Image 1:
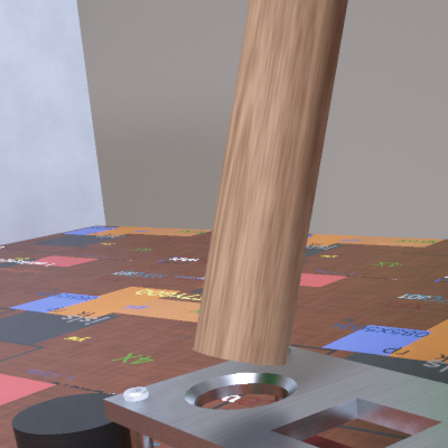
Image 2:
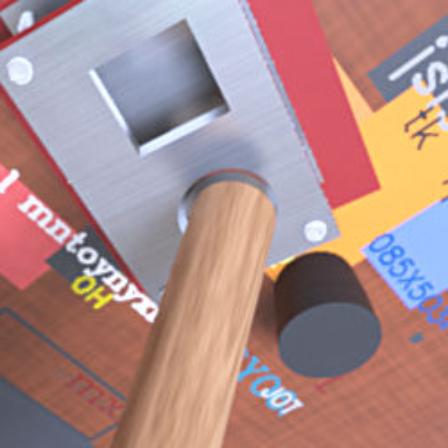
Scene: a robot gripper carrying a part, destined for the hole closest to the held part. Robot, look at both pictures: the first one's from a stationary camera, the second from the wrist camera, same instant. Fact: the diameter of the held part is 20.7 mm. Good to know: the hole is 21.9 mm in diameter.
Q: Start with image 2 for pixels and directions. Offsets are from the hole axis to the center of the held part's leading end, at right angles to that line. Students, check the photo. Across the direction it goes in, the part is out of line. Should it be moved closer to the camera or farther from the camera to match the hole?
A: Farther

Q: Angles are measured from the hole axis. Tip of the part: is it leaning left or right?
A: Right.

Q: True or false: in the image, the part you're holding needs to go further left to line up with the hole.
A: True

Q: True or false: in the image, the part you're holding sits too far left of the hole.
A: False

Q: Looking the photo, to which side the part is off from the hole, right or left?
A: Right

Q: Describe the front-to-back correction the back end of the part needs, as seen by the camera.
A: Leaning toward the camera

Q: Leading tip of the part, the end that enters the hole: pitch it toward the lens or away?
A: Away

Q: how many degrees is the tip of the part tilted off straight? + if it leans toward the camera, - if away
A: +3°
